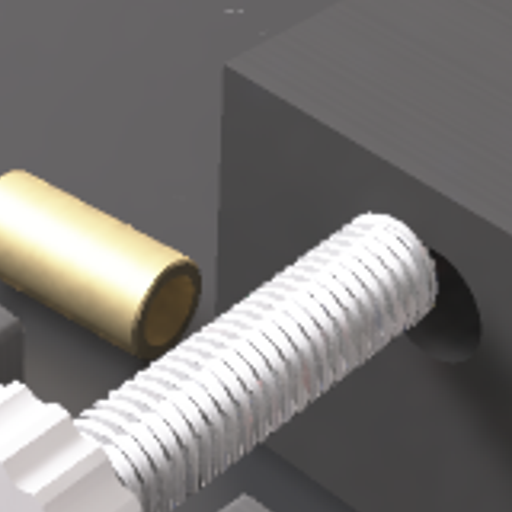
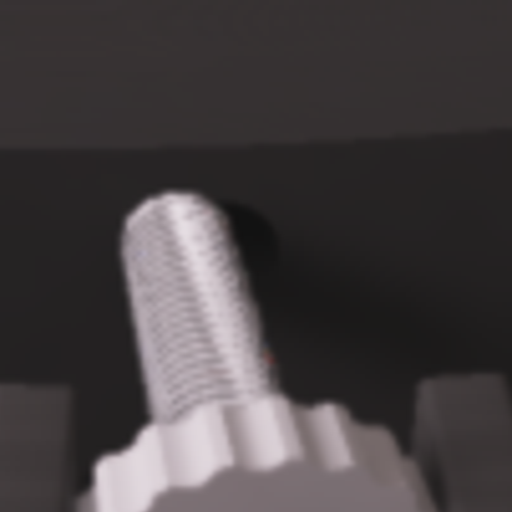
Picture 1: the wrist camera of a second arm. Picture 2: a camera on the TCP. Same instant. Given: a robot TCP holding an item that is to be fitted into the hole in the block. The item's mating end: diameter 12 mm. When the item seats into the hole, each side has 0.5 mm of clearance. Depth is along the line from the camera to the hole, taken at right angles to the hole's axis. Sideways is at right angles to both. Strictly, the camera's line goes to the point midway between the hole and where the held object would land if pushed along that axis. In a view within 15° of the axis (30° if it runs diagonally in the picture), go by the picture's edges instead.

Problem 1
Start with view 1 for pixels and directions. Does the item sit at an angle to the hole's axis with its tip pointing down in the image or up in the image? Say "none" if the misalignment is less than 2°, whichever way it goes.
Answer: up
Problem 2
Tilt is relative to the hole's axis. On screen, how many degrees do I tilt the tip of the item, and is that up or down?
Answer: 3°, down
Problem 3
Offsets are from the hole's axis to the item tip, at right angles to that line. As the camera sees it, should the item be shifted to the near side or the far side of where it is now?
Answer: the near side
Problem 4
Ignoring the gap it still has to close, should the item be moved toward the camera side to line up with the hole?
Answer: Yes
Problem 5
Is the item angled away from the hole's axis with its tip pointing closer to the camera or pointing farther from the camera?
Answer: farther
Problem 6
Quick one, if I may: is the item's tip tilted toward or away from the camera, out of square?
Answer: Away
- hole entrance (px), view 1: [430, 302]
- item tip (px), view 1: [392, 265]
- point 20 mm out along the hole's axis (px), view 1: [291, 393]
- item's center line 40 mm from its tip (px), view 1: [130, 459]
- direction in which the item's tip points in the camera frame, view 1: [0.67, -0.33, 0.67]
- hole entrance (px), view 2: [219, 250]
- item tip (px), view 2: [176, 237]
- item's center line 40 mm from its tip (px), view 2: [227, 451]
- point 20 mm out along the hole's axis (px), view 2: [225, 354]
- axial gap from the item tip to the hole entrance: 0.7 mm
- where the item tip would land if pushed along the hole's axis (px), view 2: [176, 234]
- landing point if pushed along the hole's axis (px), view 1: [397, 262]
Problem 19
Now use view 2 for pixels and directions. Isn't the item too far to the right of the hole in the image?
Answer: No
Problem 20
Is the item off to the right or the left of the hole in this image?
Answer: The left
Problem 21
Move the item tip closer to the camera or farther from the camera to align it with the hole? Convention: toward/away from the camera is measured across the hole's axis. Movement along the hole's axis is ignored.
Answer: farther
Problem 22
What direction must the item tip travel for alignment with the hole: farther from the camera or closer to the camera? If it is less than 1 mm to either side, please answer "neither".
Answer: farther
